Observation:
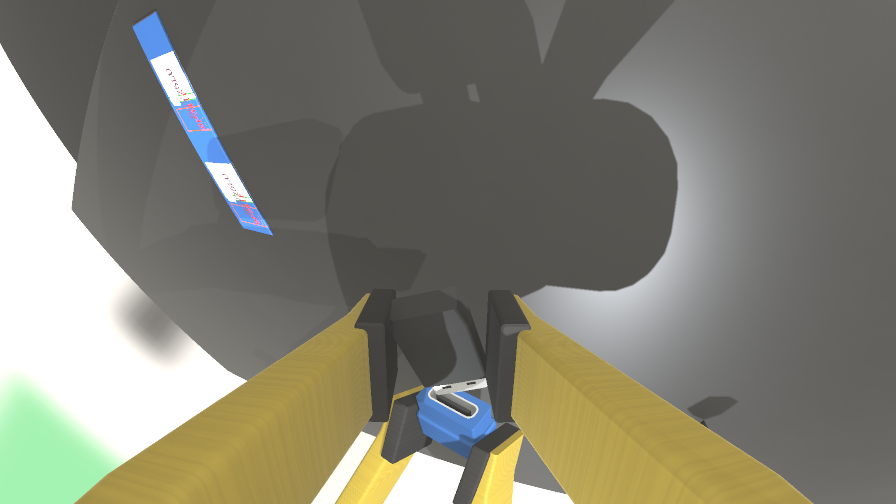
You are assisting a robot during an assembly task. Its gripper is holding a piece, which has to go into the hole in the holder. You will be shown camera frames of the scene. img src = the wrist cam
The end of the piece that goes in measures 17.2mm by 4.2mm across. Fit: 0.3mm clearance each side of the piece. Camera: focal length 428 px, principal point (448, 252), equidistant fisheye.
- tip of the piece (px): (461, 386)
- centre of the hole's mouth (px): (452, 401)
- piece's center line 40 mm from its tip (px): (424, 306)
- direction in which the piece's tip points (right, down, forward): [0.25, 0.71, 0.65]
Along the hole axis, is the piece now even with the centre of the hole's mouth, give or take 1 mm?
no
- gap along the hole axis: 12.5 mm
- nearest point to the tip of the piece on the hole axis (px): (448, 380)
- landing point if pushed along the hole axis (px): (465, 407)
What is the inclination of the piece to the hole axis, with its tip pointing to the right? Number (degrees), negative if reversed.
+9
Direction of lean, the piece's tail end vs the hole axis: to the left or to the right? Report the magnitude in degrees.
left, 9°
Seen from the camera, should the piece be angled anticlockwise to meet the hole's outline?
No
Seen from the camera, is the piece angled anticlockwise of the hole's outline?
Yes
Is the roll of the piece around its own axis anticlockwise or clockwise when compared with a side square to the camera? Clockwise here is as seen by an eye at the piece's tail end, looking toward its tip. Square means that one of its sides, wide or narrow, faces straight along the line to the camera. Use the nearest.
clockwise
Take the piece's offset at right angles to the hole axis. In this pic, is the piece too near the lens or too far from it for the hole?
Too near
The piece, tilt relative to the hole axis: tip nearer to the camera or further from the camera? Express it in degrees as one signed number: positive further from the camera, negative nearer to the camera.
+5
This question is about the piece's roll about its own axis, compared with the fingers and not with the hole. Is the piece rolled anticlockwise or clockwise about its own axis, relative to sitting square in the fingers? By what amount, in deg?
anticlockwise, 2°
